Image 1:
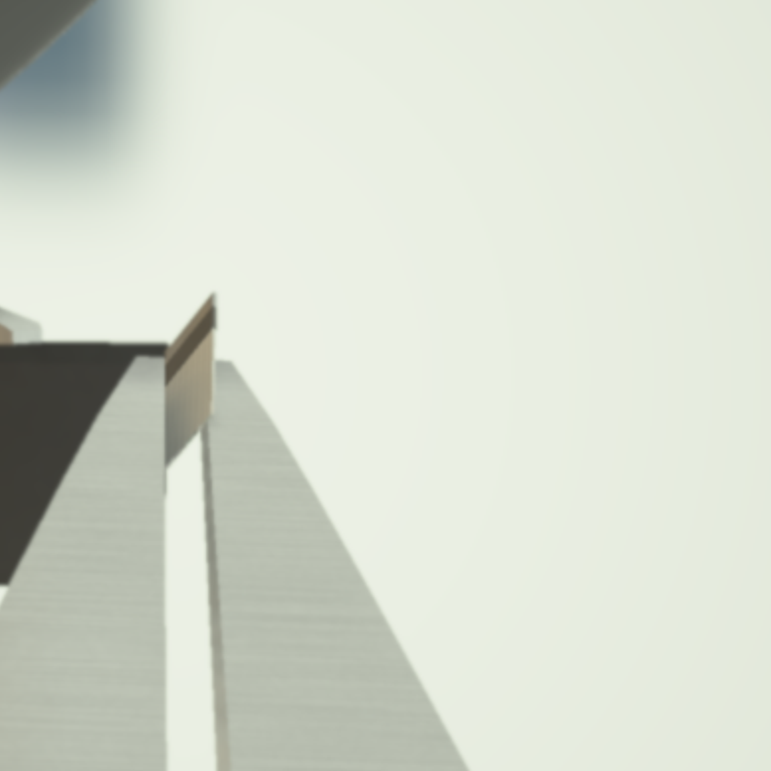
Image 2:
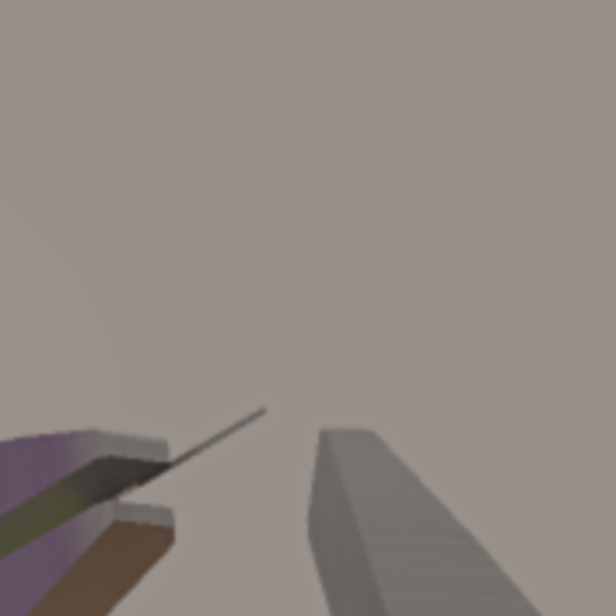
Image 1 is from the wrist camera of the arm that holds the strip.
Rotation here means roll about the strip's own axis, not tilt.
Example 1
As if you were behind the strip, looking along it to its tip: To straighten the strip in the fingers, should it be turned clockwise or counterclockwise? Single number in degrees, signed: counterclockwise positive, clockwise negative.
32

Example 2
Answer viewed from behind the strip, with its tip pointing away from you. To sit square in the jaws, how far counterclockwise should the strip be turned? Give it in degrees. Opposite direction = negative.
32

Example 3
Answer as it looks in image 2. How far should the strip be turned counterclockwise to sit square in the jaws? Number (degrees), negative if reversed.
-32

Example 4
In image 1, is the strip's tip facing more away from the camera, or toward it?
Away
